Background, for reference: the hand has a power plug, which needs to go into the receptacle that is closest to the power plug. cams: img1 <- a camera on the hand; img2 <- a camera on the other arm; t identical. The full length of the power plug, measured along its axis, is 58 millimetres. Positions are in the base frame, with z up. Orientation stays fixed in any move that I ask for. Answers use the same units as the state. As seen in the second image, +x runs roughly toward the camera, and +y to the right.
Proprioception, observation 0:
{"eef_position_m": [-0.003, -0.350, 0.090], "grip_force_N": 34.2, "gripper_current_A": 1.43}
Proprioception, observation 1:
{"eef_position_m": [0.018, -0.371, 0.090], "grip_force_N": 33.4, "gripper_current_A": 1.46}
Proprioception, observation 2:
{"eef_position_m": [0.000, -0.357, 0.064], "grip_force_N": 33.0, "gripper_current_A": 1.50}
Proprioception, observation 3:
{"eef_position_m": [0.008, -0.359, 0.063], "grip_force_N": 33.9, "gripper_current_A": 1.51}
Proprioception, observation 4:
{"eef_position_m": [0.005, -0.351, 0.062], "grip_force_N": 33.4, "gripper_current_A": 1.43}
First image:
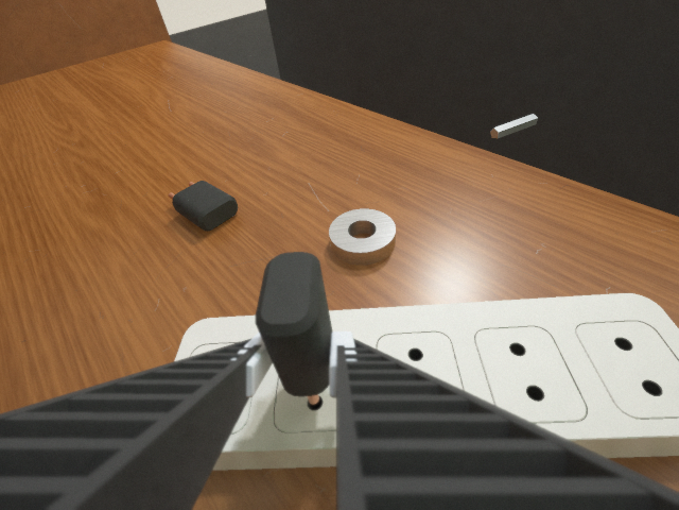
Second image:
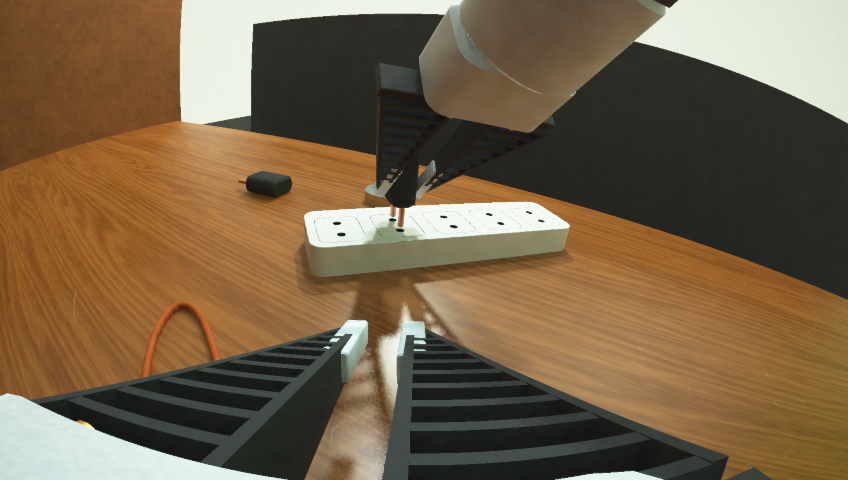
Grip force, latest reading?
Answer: 33.4 N
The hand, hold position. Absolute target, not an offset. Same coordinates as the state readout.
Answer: [0.005, -0.351, 0.062]
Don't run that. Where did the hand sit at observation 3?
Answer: [0.008, -0.359, 0.063]
